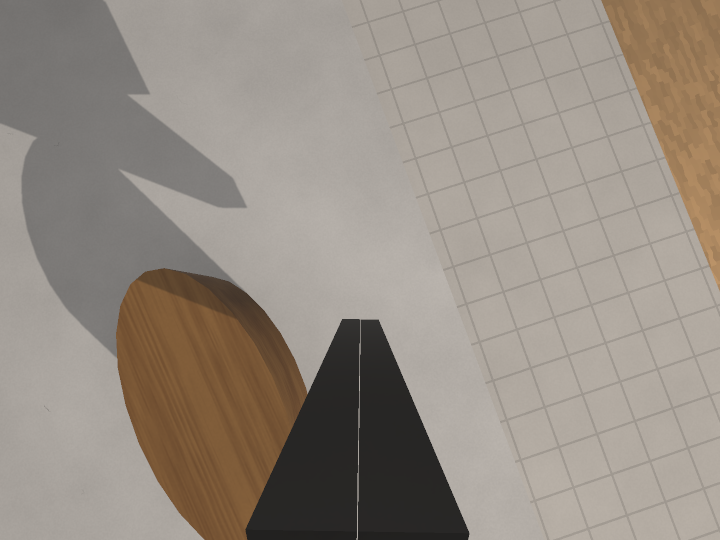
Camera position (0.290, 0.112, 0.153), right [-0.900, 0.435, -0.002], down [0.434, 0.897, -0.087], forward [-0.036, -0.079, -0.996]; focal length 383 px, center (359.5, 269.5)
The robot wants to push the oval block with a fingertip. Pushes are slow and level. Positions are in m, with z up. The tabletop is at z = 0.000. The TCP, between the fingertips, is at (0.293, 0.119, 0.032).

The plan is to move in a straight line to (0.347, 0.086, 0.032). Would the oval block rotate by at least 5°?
Yes.
